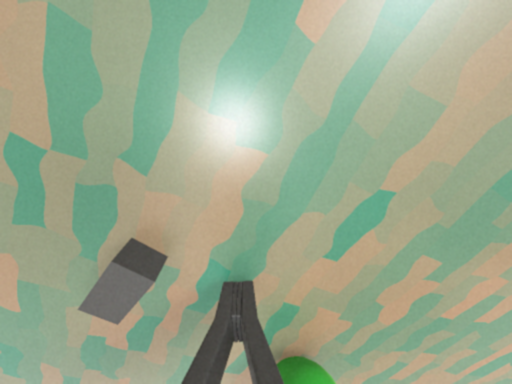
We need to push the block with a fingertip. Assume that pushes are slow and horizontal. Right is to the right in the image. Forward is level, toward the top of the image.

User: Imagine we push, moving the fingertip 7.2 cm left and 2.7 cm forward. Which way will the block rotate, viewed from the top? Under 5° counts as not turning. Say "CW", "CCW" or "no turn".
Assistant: CCW

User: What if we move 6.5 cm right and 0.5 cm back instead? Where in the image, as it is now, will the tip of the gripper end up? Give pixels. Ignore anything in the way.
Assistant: (337, 295)
